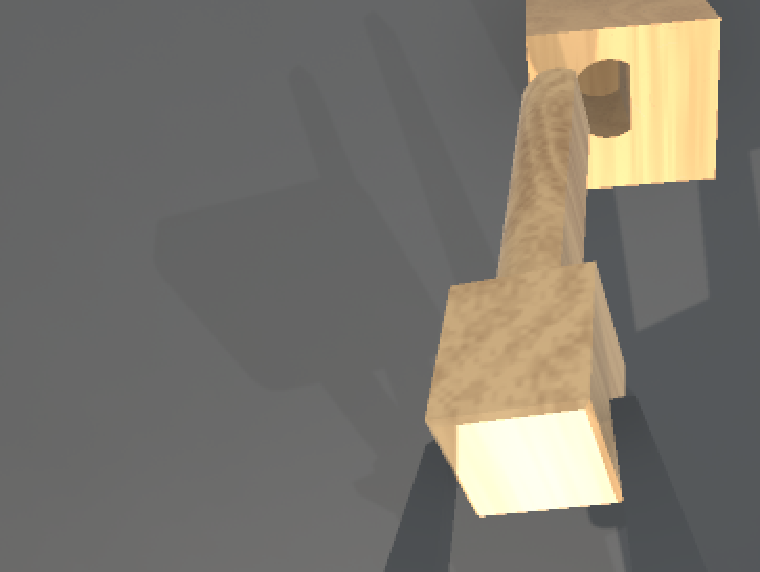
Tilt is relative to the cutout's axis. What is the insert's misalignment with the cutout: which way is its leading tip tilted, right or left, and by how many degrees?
Right, 7.4 degrees

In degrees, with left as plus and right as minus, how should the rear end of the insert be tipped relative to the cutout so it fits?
-7.4°

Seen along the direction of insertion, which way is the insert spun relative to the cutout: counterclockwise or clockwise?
It's spun counterclockwise.

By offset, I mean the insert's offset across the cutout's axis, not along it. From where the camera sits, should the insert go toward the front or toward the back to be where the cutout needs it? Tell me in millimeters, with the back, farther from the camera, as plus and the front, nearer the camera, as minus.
+4.0 mm

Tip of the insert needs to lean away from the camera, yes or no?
Yes

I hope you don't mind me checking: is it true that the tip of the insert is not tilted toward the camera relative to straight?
No

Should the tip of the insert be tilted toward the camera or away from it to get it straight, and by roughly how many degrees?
Away from the camera, 14.1°

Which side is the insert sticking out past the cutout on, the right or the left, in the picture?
left

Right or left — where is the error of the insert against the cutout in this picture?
Left

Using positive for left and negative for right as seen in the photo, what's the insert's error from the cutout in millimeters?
+11.3 mm
